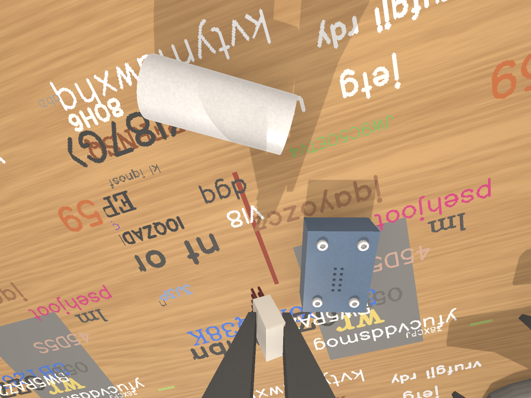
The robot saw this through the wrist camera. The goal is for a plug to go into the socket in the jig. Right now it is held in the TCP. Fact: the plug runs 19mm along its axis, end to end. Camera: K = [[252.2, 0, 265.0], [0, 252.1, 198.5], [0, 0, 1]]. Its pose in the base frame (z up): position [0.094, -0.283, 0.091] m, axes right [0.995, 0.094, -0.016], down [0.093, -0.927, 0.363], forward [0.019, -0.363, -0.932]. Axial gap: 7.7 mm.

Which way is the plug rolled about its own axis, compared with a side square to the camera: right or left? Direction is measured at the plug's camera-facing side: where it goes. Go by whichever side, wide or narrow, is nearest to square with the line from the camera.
right
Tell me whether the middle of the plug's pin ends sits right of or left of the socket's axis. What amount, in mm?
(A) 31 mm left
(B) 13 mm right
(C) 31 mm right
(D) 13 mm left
A
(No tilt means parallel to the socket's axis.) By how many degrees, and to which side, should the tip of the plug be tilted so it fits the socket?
22° to the right
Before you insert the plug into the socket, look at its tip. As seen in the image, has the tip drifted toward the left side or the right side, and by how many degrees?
The left side, 22 degrees
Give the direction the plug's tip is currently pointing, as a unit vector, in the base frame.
[-0.37, -0.03, -0.93]
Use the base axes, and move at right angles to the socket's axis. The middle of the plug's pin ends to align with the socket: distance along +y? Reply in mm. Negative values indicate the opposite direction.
6
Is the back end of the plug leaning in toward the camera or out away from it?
away
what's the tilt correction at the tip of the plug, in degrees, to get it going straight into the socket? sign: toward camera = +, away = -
-4°
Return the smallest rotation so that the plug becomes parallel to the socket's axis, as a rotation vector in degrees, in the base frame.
[2, -22, 0]
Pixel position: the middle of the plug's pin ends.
(255, 299)
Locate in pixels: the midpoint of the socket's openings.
(337, 279)
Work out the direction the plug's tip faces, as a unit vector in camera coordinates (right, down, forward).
[-0.36, -0.35, 0.87]
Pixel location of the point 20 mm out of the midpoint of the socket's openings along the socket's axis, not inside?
(353, 322)
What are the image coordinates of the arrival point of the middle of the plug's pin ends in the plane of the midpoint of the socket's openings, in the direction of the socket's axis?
(256, 285)
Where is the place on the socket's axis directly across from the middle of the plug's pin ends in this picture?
(342, 294)
